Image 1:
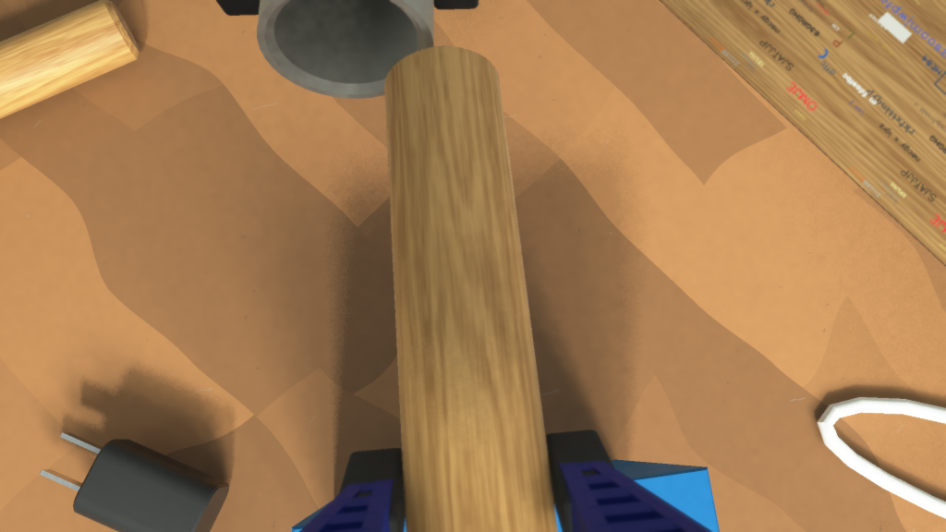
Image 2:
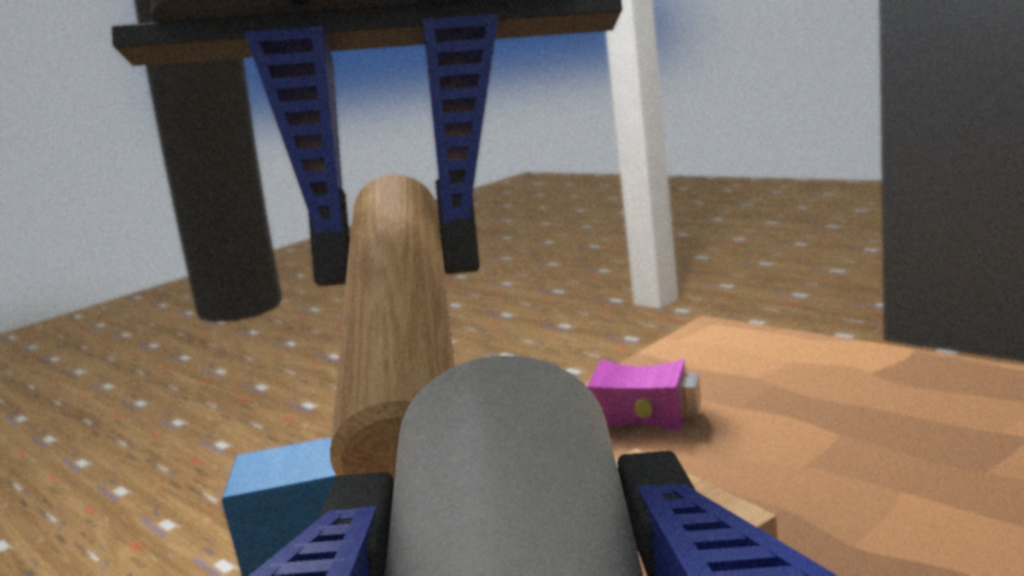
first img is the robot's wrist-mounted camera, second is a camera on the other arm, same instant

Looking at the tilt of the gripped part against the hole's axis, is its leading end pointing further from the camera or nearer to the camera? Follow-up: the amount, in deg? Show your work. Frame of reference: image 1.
Leading end at [441, 78]
50 mm back along its center line: [461, 304]
If it were straight, that would be at [443, 308]
The difference has a component of 3.9 px nearer to the camera
At about 2.14 px/mm, that's 3.9 / 2.14 = 1.8 mm
Its back end leans asin(1.8 / 50) = 2° that way, so its leading end points further from the camera
So: Further, 2 degrees
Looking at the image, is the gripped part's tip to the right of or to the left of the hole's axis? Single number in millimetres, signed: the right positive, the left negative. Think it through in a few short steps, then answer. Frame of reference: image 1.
Leading end at [441, 78], hole at [346, 45]
Gap along the axis ≈ 4.2 mm
Pushed straight in, it lands at [441, 62]
Its miss has a component of 95.1 px to the right
Scale that way ≈ 4.99 px/mm
Offset = 95.1 / 4.99 = 19.1 mm
So: 19.1
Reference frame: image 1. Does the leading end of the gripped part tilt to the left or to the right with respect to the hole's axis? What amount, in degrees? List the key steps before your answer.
Leading end at [441, 78]
50 mm back along its center line: [461, 304]
If it were straight, that would be at [443, 308]
The difference has a component of 17.6 px to the right
At about 5.67 px/mm, that's 17.6 / 5.67 = 3.1 mm
Its back end leans asin(3.1 / 50) = 4° that way, so its leading end points to the left
So: Left, 4 degrees
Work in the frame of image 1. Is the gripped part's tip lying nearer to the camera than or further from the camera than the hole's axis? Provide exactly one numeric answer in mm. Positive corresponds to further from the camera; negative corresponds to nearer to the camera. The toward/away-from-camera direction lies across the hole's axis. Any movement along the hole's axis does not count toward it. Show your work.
Image 1: leading end at [441, 78], hole at [346, 45]
Image 2: leading end at [397, 461], hole at [503, 443]
Let g be the gap along the axis, d the offset away from image 1's camera, and s the offset to the right in image 1
s ≈ 19.1 mm
In image 1 it looks 4.5 mm out along the axis: 0.77 g + 0.64 d - 0.05 s = 4.5
In image 2 it looks -1.9 mm out along the axis: 0.63 g - 0.77 d - 0.09 s = -1.9
Solving: g = 4.1 mm, d = 3.6 mm
So: 3.6
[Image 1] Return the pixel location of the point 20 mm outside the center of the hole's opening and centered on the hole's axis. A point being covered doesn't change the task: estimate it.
[341, 130]
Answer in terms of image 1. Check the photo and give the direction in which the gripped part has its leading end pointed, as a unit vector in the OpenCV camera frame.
[-0.09, -0.89, 0.44]
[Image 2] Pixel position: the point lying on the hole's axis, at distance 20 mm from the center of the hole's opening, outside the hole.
[498, 374]
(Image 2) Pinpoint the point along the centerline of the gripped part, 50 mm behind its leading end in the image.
[396, 311]
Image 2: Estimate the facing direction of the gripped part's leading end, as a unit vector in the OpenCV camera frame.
[0.12, 0.49, -0.86]
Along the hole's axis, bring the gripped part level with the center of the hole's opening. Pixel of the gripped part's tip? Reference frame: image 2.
[396, 478]
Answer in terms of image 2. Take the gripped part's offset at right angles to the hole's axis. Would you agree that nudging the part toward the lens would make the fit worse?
No
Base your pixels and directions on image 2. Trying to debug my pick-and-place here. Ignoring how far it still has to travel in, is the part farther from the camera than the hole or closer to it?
Farther
